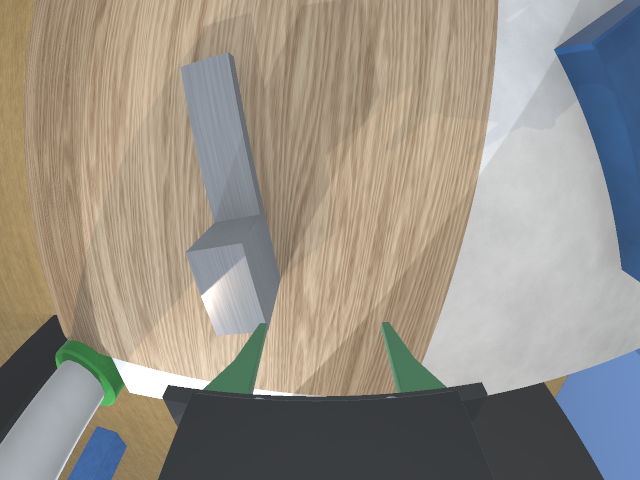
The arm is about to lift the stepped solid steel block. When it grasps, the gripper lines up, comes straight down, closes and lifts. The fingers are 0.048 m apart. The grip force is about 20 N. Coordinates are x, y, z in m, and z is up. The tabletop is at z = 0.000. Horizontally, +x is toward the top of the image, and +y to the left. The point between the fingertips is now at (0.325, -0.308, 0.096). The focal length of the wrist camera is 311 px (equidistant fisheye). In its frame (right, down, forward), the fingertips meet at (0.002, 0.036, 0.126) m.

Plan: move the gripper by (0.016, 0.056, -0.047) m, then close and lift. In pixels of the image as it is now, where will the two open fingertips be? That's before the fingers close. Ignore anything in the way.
(182, 246) and (264, 245)

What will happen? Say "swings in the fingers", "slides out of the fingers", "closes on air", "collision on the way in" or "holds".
holds

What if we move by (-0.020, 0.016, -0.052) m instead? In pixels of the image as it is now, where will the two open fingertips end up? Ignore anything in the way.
(256, 299) and (336, 299)

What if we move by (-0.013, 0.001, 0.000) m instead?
(268, 348) and (377, 348)

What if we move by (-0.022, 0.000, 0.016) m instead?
(266, 389) and (381, 388)

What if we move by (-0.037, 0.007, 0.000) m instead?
(260, 383) and (359, 384)
